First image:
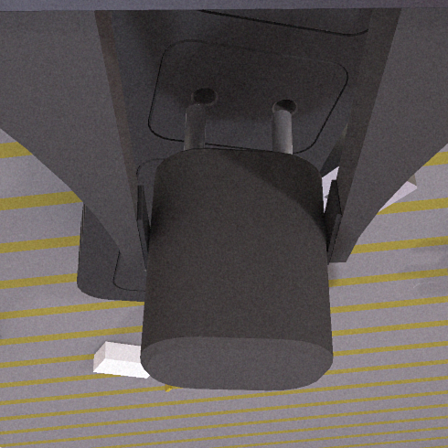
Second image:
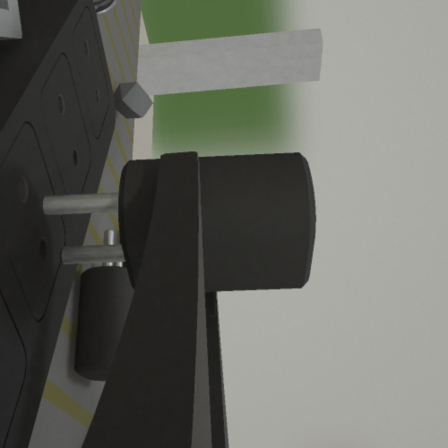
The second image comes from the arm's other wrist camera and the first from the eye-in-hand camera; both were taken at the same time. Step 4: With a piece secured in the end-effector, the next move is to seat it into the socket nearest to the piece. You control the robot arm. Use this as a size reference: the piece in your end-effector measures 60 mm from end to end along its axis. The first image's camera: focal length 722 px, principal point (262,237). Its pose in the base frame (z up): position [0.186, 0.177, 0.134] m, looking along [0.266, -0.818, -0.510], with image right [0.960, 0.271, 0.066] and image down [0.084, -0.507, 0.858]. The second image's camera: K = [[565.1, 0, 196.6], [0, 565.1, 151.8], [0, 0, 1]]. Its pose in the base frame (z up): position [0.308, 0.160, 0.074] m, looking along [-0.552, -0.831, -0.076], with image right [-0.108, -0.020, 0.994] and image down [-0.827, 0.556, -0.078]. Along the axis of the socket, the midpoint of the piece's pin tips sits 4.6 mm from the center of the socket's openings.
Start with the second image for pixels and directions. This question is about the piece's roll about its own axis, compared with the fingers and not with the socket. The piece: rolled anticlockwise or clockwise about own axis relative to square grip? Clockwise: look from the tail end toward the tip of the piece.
Clockwise

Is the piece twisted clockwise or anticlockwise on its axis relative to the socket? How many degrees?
10 deg anticlockwise

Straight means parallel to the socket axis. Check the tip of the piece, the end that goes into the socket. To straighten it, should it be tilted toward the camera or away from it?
Away from it

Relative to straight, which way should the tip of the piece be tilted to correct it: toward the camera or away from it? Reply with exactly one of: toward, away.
away

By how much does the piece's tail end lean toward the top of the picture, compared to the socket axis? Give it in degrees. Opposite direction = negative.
-2

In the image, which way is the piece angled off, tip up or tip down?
Tip up
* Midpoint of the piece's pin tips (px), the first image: (239,112)
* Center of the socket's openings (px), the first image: (245,103)
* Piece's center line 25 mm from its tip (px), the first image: (238,206)
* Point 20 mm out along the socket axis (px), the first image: (250,174)
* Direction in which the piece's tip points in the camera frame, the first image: [-0.01, -0.86, 0.51]
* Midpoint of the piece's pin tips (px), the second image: (53,231)
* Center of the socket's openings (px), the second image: (34,220)
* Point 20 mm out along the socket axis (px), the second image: (115,214)
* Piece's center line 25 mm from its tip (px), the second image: (157,227)
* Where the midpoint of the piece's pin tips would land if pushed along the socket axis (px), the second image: (34,232)
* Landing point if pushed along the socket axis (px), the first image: (237,96)
